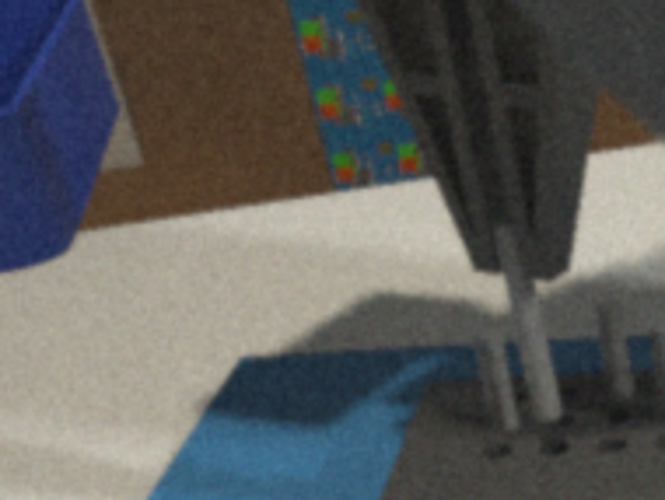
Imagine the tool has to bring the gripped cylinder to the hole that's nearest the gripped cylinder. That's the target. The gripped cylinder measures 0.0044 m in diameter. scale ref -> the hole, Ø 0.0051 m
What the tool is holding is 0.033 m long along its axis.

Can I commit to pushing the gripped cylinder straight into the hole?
Not yet. Shift the gripped cylinder 2 mm nearer to the camera. Then guide it straight in.

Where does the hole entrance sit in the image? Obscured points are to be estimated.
(554, 448)

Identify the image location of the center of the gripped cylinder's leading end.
(548, 414)

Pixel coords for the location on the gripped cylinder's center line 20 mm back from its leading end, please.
(523, 300)

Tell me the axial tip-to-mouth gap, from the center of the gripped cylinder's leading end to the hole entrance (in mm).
5

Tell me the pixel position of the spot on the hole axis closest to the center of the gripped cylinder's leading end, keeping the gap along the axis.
(549, 420)

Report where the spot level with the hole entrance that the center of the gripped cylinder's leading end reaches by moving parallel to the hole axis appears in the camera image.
(553, 442)
